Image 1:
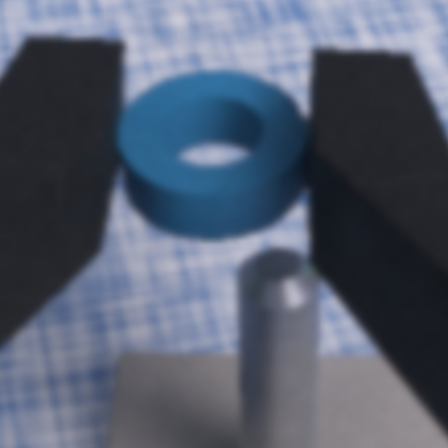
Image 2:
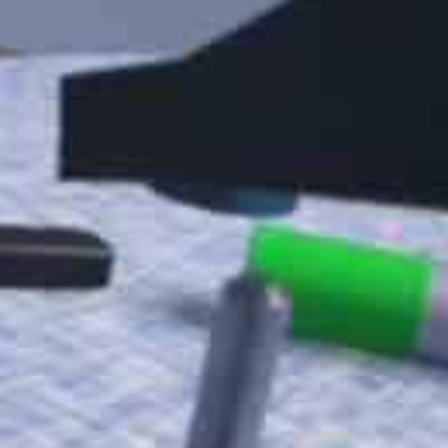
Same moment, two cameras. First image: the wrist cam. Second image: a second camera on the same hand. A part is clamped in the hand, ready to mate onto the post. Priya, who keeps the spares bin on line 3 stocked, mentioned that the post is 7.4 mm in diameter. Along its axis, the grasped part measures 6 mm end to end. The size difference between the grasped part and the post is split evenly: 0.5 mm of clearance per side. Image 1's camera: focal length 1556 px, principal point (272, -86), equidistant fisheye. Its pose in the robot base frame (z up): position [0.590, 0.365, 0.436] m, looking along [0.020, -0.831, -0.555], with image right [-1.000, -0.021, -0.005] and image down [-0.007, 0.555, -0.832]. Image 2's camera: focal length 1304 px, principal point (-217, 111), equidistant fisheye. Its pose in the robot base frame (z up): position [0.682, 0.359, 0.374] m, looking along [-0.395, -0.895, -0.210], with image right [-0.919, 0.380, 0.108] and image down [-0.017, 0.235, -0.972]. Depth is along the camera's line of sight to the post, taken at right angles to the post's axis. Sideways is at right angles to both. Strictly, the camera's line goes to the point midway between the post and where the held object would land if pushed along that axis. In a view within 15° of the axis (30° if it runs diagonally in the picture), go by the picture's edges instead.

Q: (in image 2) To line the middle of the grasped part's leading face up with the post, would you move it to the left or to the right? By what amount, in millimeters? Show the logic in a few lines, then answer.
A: Leading end at (218, 195), post at (259, 277)
Gap along the axis ≈ 7.8 mm
Pushed straight on, it lands at (203, 272)
Its miss has a component of 56.1 px to the left
Scale that way ≈ 10.07 px/mm
Offset = 56.1 / 10.07 = 5.6 mm
So: 5.6 mm right
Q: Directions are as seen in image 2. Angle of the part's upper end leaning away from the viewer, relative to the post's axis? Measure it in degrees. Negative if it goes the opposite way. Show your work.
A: If it were straight, the part would be seen about 77° from end-on
It's seen about 77° from end-on
Its upper end leans 77 - 77 = 0°
So: 0
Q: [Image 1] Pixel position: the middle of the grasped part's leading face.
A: (214, 178)
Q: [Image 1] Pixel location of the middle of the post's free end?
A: (278, 263)
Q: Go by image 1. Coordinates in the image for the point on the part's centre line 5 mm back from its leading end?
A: (212, 134)
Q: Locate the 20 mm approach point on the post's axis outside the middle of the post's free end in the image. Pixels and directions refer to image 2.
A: (298, 77)
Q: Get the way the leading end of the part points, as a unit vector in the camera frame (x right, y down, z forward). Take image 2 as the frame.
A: [-0.11, 0.97, 0.21]
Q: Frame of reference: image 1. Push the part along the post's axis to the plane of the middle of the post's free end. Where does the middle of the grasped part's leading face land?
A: (217, 242)
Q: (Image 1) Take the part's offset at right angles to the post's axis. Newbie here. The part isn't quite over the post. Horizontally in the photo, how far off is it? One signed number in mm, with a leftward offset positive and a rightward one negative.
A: +5.3 mm
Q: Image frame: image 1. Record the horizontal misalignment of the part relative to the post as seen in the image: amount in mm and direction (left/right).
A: 5.3 mm left
